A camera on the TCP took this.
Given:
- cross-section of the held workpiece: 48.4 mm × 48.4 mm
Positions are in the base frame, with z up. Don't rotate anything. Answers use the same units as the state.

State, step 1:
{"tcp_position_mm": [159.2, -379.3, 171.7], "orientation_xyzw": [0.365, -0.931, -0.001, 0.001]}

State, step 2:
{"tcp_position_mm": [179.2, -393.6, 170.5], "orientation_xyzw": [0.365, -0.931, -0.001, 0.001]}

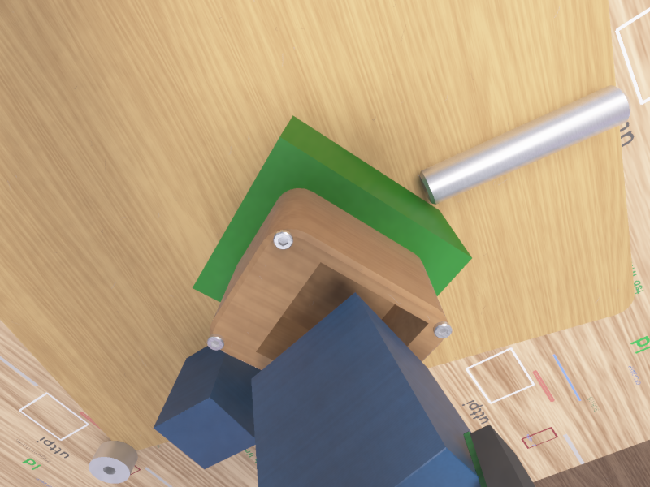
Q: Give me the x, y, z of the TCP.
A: [179.2, -393.6, 170.5]
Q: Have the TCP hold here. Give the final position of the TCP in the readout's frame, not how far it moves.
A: [179.2, -393.6, 170.5]
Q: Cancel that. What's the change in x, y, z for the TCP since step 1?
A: [20.0, -14.3, -1.2]
